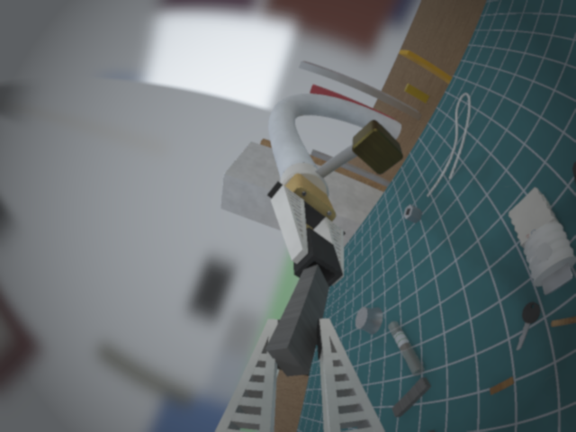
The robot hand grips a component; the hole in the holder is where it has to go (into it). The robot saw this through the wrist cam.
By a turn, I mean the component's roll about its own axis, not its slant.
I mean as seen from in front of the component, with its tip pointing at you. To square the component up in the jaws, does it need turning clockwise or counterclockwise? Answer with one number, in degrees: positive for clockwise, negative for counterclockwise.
-27

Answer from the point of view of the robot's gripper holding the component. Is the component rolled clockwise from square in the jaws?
no

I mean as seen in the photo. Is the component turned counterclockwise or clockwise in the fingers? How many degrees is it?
counterclockwise, 27°
